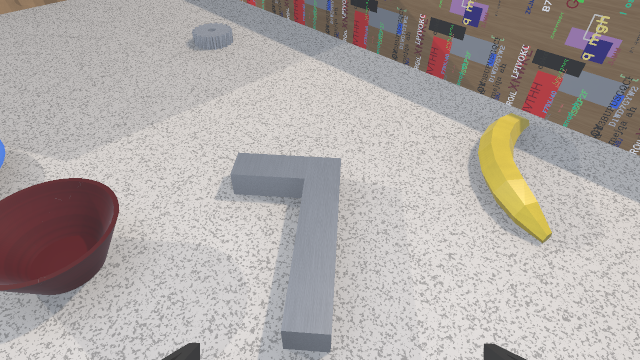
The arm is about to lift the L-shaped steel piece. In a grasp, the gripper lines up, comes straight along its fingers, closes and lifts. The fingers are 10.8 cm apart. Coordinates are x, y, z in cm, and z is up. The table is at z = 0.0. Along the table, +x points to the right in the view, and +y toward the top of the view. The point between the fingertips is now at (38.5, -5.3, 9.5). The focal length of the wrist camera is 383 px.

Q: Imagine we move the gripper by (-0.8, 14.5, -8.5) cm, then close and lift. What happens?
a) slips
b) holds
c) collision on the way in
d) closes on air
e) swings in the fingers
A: b
